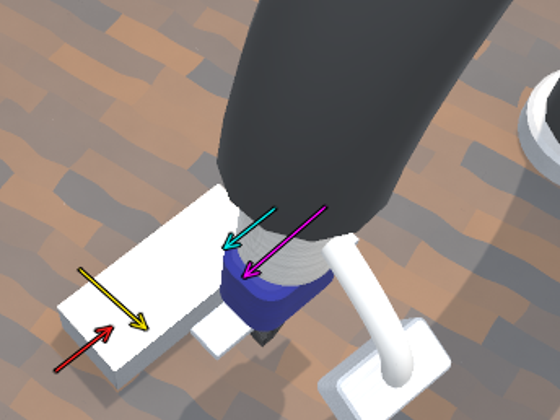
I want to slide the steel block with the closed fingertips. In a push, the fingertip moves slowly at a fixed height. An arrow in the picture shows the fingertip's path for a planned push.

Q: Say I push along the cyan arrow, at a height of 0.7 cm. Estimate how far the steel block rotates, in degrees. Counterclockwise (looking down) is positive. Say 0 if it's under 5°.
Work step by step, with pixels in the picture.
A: The push goes from (274, 208) to (225, 247).
In the picture, it goes mostly left.
The center of mass is at (169, 284). Projected to the push's height, it's at (169, 291).
The push's line passes through the center of mass.
Pushing left, through the center of mass, slides it with almost no turn.
Answer: 0
